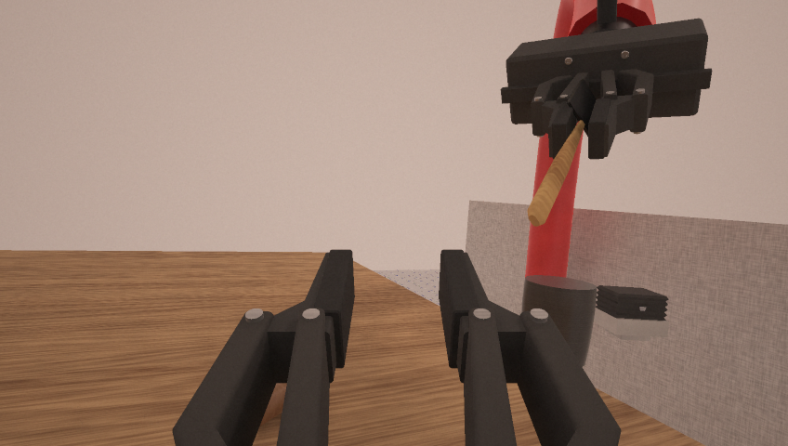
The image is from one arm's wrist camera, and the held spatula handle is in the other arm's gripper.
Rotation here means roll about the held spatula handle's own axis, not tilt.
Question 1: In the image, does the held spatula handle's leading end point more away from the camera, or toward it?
Toward
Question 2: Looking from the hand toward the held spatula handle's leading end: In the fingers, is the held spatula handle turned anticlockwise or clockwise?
Clockwise
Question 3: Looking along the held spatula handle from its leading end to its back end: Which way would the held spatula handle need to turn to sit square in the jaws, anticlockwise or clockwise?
Clockwise
